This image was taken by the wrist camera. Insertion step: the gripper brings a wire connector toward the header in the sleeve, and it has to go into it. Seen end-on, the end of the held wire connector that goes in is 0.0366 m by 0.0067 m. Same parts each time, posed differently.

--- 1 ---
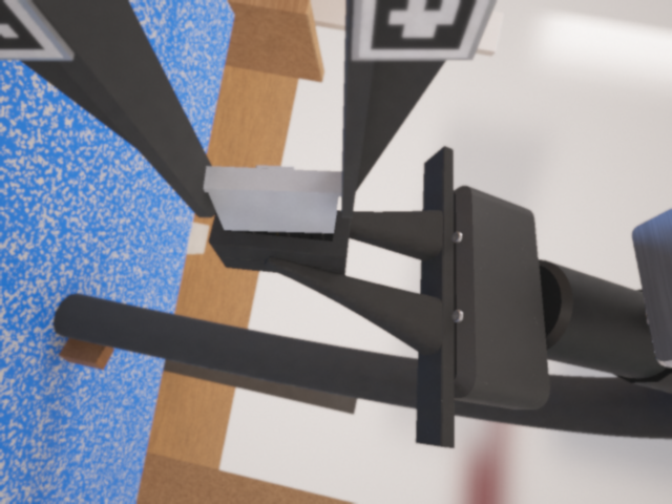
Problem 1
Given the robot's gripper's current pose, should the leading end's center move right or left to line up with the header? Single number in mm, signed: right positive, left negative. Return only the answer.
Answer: -0.1

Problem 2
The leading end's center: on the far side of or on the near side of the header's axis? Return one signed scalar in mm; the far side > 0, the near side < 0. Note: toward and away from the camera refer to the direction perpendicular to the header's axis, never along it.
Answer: 0.0

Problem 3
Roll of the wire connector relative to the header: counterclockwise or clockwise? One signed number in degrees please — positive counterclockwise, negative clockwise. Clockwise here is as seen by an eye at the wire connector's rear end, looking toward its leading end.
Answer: 6.2

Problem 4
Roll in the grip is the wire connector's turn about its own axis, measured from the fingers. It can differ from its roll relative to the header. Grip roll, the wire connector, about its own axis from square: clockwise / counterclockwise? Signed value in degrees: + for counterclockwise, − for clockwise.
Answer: 0.0
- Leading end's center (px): (279, 223)

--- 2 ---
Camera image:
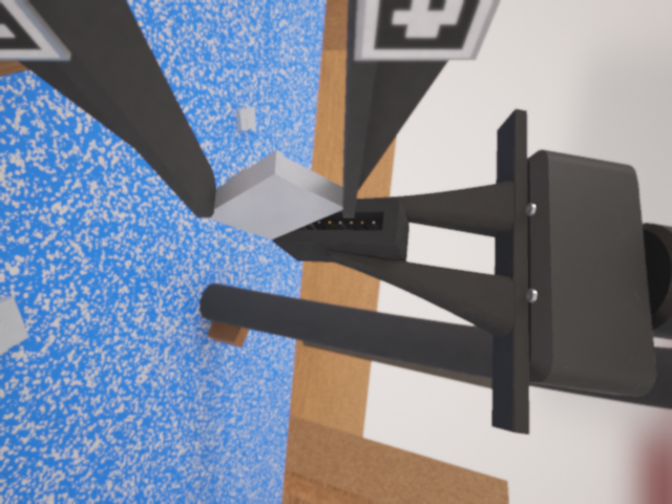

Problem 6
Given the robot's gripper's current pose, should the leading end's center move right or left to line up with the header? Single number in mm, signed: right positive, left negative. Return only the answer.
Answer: 4.4

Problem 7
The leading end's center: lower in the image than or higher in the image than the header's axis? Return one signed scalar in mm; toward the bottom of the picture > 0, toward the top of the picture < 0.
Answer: 4.6

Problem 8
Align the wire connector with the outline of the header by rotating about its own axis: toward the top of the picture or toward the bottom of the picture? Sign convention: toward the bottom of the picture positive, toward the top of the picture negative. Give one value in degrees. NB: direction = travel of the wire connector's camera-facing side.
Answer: 7.8

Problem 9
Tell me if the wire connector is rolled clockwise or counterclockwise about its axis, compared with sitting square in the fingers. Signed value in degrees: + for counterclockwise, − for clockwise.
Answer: -0.7
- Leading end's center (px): (306, 216)

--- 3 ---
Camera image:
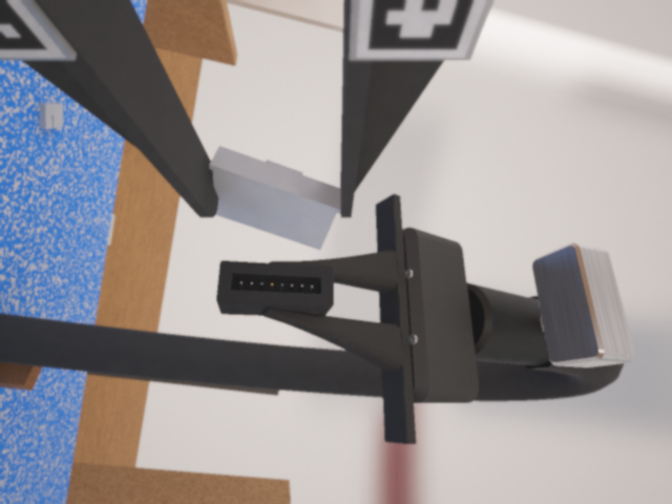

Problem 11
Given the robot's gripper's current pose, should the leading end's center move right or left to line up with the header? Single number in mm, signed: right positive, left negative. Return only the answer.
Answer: 5.3

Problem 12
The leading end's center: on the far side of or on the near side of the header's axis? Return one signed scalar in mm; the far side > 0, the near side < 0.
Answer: 9.4

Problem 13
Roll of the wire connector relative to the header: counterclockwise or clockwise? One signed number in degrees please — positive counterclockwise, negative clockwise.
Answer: -15.8

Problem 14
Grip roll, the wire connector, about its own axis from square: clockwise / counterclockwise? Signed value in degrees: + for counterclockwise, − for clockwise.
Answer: -14.5
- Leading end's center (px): (271, 225)

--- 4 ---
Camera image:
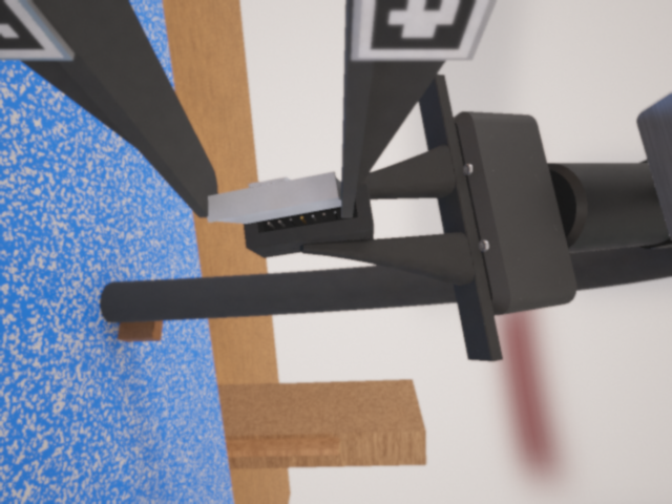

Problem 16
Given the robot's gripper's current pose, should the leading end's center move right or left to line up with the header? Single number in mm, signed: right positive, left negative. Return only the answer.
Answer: 2.6

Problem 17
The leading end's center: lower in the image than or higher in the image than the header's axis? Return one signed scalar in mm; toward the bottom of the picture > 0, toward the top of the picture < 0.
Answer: -1.3

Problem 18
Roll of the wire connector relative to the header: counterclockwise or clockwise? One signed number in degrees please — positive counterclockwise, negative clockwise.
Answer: 0.1

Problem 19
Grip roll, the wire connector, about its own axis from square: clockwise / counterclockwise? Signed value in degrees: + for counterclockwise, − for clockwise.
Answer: 9.6
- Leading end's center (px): (294, 204)

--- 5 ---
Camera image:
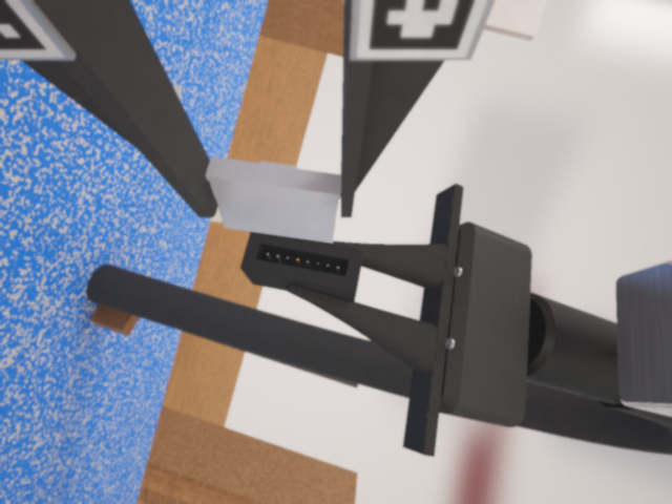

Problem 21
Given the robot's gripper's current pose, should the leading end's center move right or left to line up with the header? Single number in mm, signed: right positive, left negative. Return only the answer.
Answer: 4.4

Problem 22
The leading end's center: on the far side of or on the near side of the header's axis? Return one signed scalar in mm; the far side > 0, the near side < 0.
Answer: 3.3

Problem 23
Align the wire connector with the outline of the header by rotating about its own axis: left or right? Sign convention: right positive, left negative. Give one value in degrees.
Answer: -3.6

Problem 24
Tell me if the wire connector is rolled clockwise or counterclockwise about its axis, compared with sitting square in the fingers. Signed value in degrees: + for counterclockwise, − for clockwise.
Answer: -7.3
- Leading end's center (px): (280, 227)

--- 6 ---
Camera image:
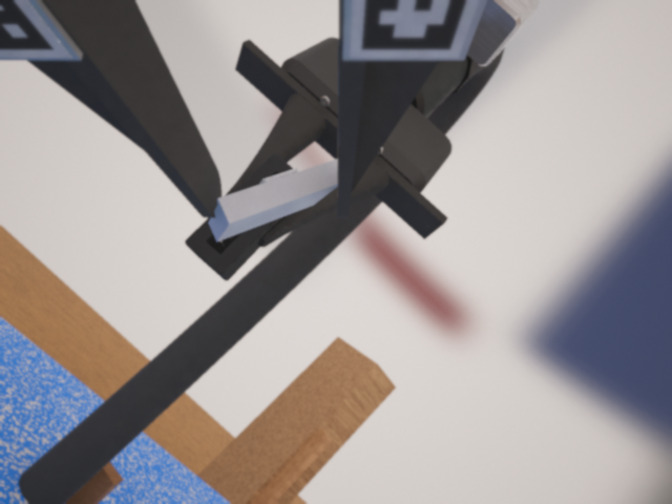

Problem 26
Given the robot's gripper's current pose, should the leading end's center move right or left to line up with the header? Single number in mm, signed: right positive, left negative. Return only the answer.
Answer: -5.3

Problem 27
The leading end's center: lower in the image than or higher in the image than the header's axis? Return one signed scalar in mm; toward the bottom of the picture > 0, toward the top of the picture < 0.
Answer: 3.8

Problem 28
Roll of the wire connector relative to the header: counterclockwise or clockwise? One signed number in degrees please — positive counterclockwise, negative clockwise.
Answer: -23.0

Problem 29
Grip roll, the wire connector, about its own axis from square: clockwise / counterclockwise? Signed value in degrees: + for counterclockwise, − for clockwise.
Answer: 26.5
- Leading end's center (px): (263, 213)

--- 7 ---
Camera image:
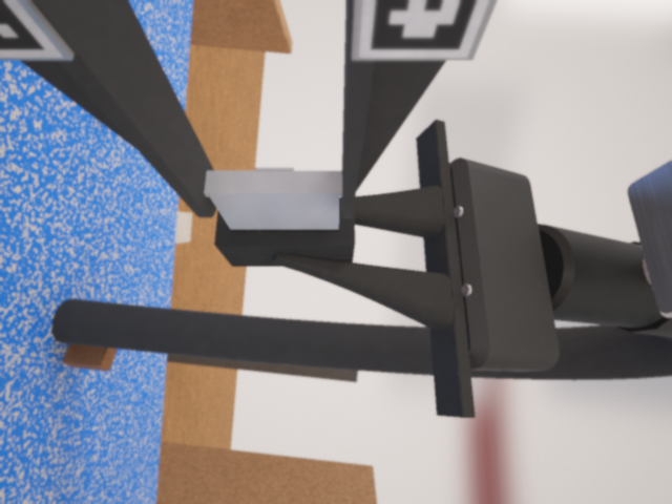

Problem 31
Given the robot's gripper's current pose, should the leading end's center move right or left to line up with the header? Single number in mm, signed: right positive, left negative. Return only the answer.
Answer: 0.0

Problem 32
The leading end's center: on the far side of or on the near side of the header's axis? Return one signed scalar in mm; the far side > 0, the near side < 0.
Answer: 0.0

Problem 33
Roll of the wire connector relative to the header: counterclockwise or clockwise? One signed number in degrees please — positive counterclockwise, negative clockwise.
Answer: 0.0

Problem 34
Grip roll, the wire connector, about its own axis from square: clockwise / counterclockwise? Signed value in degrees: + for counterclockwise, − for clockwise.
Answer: 0.0
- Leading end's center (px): (285, 220)

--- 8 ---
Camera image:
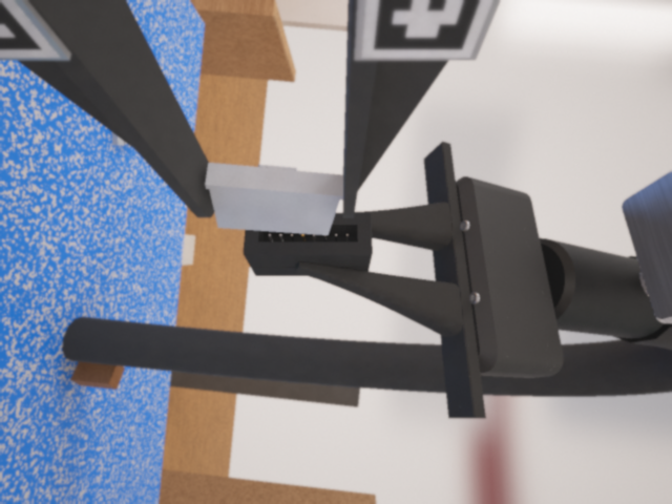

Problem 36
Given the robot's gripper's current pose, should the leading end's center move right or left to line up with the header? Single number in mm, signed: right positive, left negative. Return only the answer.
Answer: 10.8

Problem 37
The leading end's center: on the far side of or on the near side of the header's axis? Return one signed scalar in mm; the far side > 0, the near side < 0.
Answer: -0.2

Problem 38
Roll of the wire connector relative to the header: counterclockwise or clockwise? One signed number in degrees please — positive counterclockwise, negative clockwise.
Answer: 0.0

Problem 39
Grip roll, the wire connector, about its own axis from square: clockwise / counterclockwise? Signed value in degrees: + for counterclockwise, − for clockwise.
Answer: 0.0
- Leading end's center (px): (274, 223)
